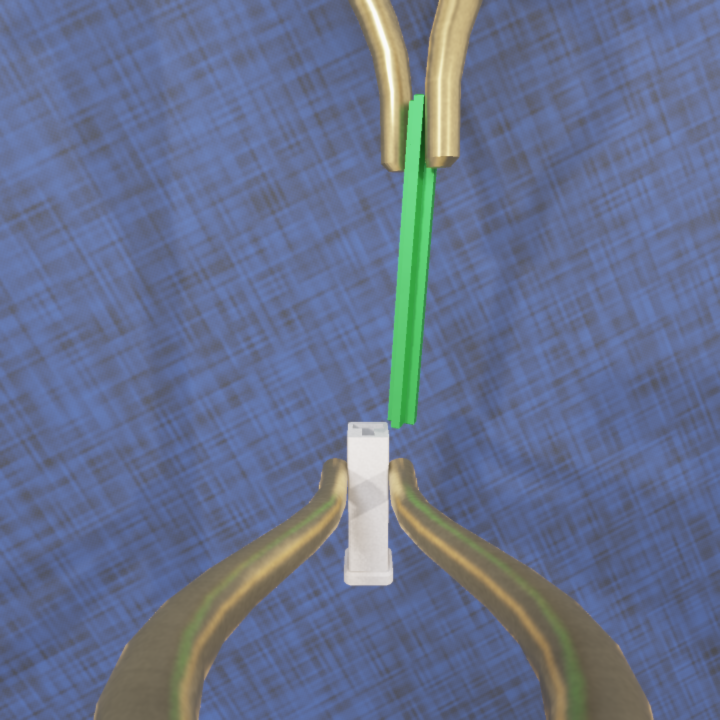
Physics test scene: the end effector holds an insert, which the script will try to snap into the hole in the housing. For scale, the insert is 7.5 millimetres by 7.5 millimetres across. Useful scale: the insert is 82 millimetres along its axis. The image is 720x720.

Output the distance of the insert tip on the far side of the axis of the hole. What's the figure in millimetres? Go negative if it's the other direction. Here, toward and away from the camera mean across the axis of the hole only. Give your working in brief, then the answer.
Leading end at (399, 424), hole at (368, 429)
Gap along the axis ≈ 2.1 mm
Pushed straight in, it lands at (399, 431)
Its miss has a component of 1.7 px closer to the camera
Scale that way ≈ 1.4 px/mm
Offset = 1.7 / 1.4 = 1.2 mm
=> -1.2
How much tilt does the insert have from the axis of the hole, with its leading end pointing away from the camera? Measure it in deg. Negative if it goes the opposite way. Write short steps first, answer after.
If it were straight, the insert would be seen about 68° from end-on
It's seen about 70° from end-on
Its back end leans 70 - 68 = 2° farther from the camera, so its leading end points closer to the camera
=> -2
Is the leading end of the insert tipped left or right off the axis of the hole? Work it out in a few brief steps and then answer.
Leading end at (399, 424)
50 mm back along its center line: (413, 236)
If it were straight, that would be at (401, 236)
The difference has a component of 11.5 px right
At about 4.02 px/mm, that's 11.5 / 4.02 = 2.9 mm
Its back end leans asin(2.9 / 50) = 3° that way, so its leading end points left
=> left
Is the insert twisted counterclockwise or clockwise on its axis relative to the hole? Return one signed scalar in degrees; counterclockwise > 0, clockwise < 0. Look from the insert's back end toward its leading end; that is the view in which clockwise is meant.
-21
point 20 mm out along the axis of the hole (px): (367, 359)
